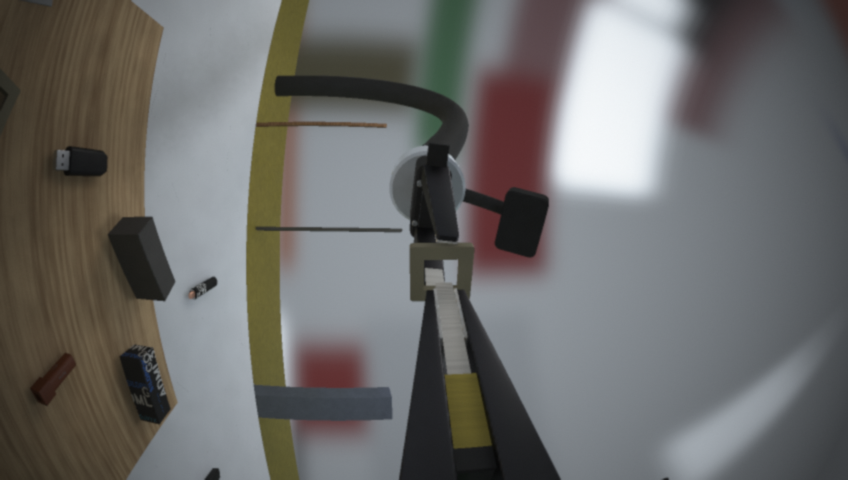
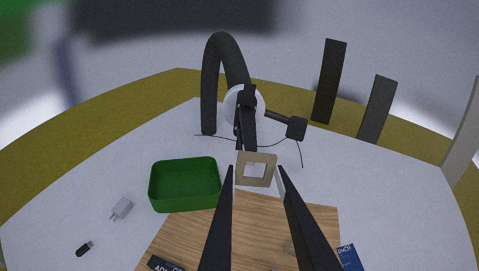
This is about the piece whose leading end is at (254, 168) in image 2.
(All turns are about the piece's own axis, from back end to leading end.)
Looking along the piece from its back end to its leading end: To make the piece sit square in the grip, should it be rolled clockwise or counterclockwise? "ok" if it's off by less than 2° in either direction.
Counterclockwise
